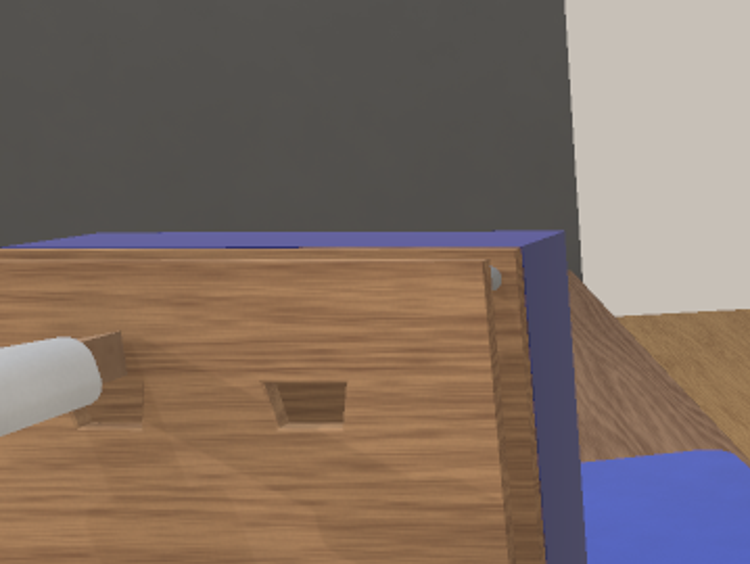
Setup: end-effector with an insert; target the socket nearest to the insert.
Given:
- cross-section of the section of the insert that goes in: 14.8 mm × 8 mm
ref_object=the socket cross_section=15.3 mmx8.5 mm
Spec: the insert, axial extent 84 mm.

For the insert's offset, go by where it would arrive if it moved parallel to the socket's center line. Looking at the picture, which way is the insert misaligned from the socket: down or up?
Up
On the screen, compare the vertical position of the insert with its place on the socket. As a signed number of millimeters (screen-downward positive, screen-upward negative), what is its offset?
-8.7 mm
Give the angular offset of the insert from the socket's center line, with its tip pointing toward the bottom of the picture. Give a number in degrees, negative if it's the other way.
0
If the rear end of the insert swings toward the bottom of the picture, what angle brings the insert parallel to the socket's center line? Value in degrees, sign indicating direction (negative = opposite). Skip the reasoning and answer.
0
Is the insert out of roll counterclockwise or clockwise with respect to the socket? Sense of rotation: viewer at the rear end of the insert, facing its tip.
counterclockwise
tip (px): x=91, y=358
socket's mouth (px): x=104, y=406
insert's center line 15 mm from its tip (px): x=34, y=376
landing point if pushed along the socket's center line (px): x=95, y=357
